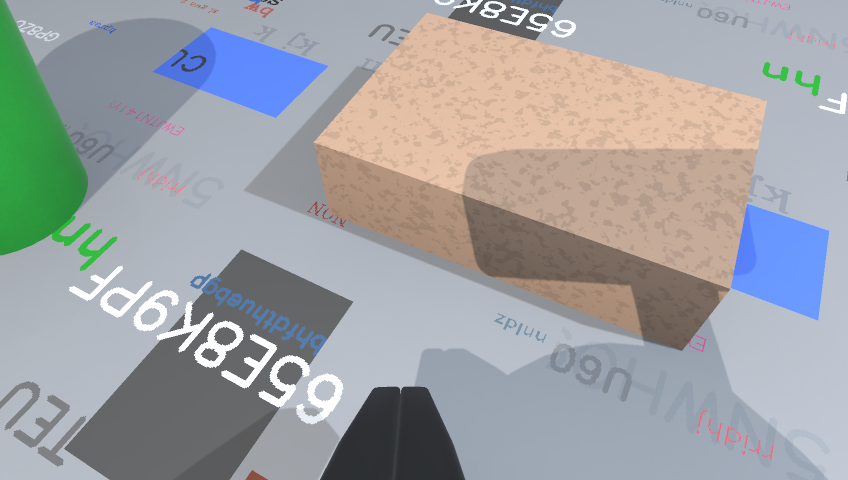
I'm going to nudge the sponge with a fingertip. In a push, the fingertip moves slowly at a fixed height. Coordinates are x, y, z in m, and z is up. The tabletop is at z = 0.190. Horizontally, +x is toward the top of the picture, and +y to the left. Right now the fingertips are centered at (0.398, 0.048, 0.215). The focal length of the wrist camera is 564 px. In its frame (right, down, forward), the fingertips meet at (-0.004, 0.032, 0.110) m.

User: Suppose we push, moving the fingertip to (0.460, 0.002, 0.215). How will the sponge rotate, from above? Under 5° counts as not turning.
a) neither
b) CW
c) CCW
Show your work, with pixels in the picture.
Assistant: The push goes from (401, 402) to (584, 170).
In the picture, it goes mostly up.
The center of mass is at (538, 160). Projected to the push's height, it's at (543, 133).
The push's line passes right of the center of mass.
Pushing up, right of the center of mass, turns it counterclockwise.
Answer: c

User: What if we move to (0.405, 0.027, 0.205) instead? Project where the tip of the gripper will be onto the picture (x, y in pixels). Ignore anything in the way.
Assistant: (500, 390)

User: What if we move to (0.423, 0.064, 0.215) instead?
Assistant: (329, 292)
